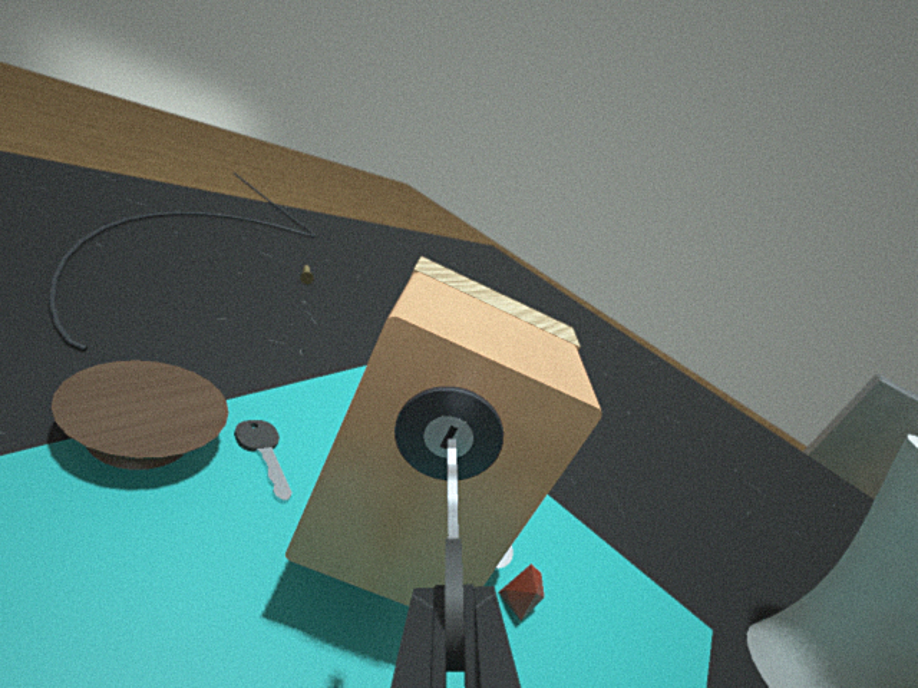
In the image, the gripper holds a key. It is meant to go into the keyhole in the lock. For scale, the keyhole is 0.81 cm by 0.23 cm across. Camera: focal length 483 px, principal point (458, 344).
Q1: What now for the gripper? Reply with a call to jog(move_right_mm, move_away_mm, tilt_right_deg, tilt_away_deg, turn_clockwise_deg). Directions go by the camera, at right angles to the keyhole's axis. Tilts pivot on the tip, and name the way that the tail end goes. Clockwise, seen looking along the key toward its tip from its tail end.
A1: jog(-1.1, 3.7, -6, -7, 25)

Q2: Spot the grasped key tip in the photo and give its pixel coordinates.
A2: (452, 442)

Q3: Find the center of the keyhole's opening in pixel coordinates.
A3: (448, 437)

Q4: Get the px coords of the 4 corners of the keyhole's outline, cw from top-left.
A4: (451, 424), (458, 428), (446, 449), (439, 446)

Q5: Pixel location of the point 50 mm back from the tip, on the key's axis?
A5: (454, 639)

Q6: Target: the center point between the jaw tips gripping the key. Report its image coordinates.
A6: (454, 606)

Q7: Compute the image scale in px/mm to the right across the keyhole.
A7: 3.6

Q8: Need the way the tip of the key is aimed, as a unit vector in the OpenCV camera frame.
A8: [-0.02, -0.51, 0.86]

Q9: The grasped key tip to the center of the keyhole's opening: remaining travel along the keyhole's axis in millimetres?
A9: 7 mm

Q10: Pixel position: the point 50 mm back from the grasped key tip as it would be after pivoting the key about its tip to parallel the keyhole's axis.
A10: (429, 614)

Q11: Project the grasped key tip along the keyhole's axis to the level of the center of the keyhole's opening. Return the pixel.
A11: (454, 427)
